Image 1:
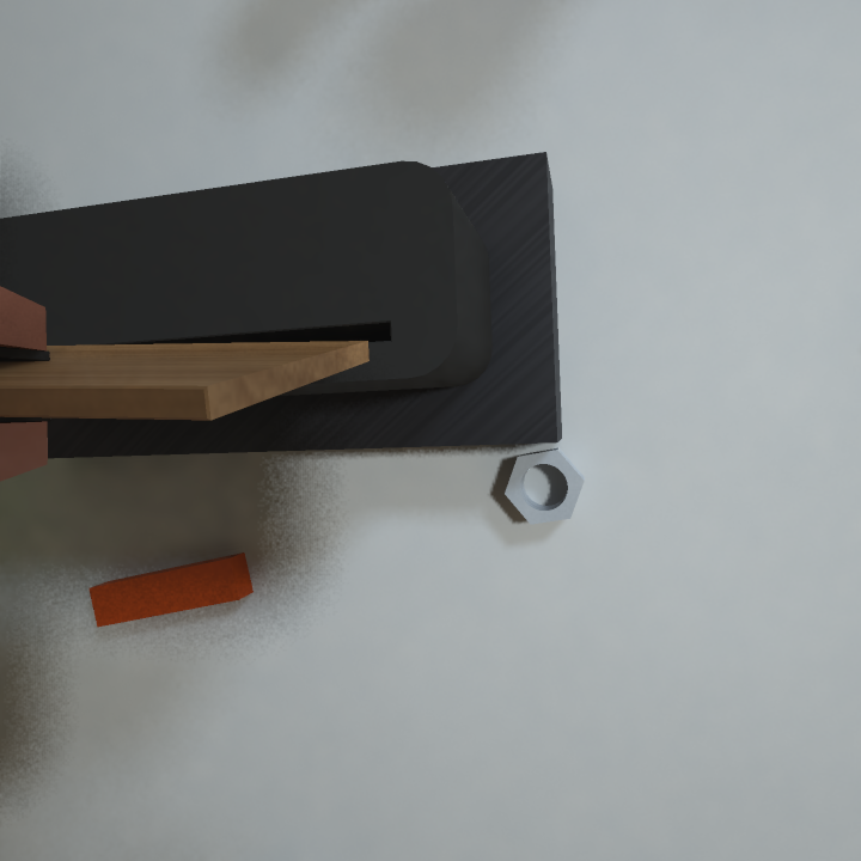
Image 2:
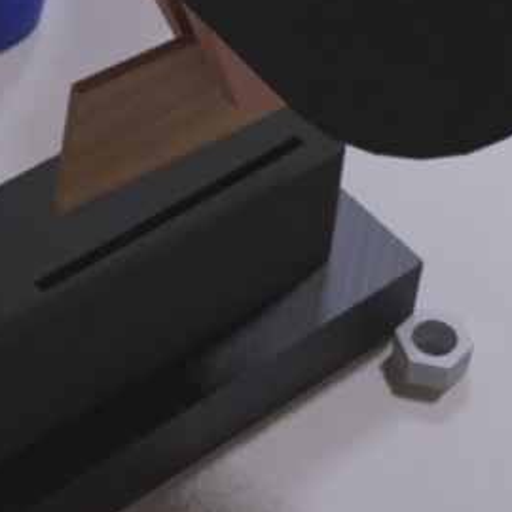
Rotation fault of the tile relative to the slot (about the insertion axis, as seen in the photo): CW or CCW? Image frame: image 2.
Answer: CW
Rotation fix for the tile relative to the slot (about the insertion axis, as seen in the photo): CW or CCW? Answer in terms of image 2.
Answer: CCW
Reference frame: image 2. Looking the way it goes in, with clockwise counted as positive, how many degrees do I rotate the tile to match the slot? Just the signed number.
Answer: -3
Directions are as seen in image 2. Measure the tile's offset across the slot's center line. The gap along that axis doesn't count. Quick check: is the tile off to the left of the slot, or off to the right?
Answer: It's off to the right.
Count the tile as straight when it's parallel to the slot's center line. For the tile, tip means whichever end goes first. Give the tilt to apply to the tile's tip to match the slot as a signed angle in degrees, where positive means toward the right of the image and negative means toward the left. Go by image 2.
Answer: +7°
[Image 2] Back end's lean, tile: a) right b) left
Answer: a
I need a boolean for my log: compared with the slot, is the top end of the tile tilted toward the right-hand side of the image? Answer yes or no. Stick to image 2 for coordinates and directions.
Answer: yes
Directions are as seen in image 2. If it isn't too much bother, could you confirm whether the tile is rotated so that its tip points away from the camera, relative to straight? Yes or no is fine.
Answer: Yes
